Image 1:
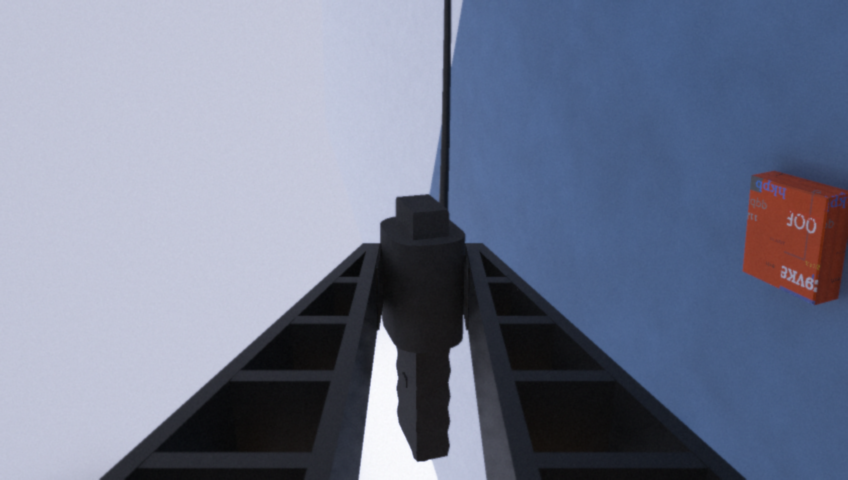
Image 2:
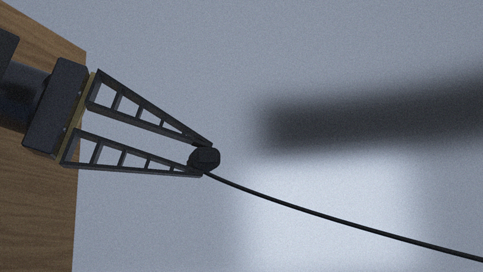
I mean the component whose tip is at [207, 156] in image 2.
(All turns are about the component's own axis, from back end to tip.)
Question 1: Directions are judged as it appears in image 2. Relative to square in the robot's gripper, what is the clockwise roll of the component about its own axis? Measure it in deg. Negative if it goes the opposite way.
-18
